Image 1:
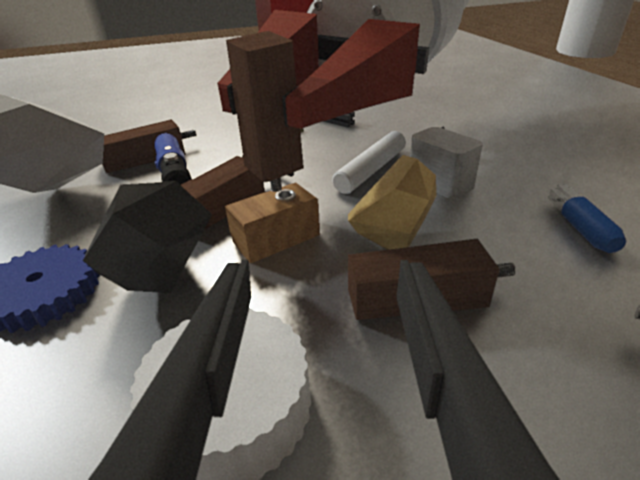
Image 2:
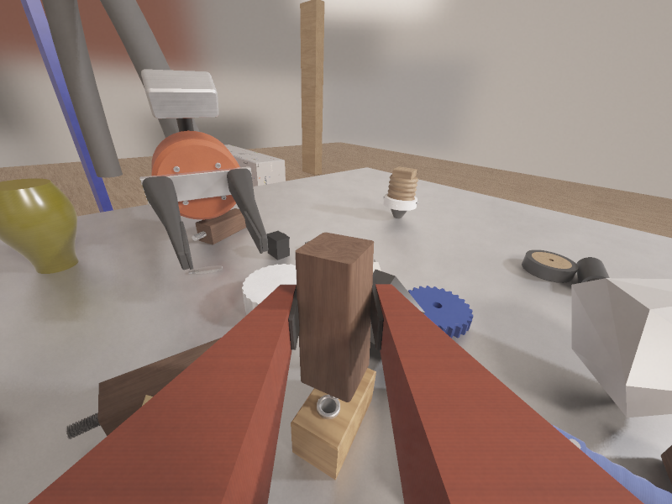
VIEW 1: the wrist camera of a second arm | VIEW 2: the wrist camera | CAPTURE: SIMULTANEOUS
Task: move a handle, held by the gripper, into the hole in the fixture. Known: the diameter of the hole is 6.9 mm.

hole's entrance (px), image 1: [285, 194]
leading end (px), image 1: [276, 189]
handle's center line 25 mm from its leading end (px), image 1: [271, 143]
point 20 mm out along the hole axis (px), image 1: [281, 157]
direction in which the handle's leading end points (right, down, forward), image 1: [0.03, 0.76, 0.64]
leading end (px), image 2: [336, 393]
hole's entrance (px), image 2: [328, 404]
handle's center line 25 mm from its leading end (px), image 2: [336, 349]
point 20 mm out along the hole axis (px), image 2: [330, 373]
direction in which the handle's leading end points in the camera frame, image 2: [0.00, 0.91, 0.41]
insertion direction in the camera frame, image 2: [-0.04, 0.88, 0.47]
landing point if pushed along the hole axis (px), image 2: [335, 398]
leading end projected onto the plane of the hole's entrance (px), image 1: [277, 195]
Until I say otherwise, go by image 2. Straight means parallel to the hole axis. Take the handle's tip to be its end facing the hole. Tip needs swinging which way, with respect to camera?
Away from the camera.
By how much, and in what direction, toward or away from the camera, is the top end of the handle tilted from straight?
3° away from the camera
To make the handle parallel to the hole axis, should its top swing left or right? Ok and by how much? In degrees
3 degrees right
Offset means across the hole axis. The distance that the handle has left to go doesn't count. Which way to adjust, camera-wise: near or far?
Near.
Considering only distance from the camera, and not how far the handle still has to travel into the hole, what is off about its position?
It is too far from the camera
